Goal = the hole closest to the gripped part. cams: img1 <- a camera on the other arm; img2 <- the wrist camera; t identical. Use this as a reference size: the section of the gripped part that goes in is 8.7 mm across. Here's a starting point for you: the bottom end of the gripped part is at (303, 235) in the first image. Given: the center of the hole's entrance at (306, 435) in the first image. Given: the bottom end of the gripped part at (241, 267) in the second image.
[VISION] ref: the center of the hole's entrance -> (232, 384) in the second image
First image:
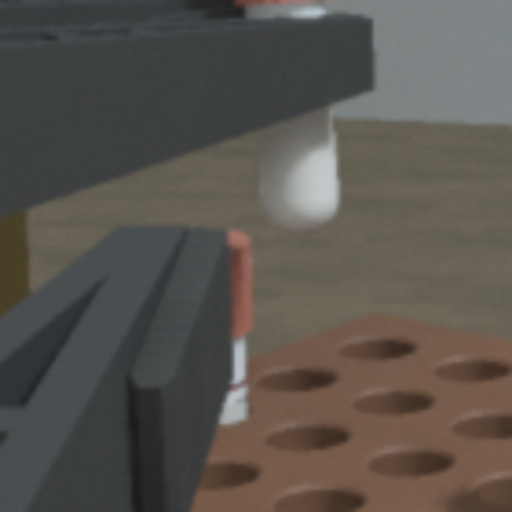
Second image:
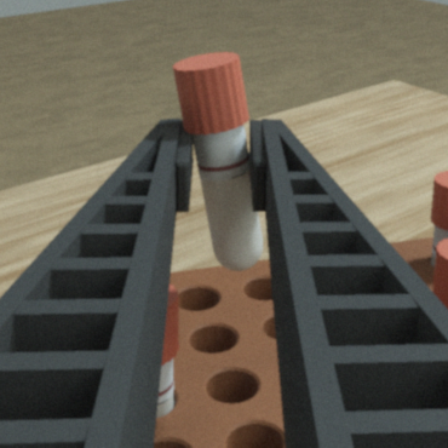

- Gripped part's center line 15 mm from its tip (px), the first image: (292, 104)
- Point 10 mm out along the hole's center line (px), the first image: (305, 353)
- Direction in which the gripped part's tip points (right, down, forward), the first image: [0.07, 1.00, 0.07]
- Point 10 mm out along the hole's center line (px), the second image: (232, 337)
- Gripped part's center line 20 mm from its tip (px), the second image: (223, 160)
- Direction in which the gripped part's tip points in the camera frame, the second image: [0.14, 0.95, 0.26]
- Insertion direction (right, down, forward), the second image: [-0.03, 0.95, 0.30]
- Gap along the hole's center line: 24.6 mm
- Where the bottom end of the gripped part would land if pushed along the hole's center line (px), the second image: (240, 387)
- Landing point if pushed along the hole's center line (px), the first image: (307, 440)
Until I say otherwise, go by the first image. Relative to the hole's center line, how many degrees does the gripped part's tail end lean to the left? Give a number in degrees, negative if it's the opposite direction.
+3
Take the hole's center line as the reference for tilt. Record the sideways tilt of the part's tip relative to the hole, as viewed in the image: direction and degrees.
Right, 3°
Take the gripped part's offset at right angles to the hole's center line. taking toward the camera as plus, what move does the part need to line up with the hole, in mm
-1.7 mm
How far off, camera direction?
1.7 mm too close to the camera.
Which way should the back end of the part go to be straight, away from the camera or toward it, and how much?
Toward the camera, 9 degrees.
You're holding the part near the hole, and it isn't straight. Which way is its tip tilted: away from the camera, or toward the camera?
toward
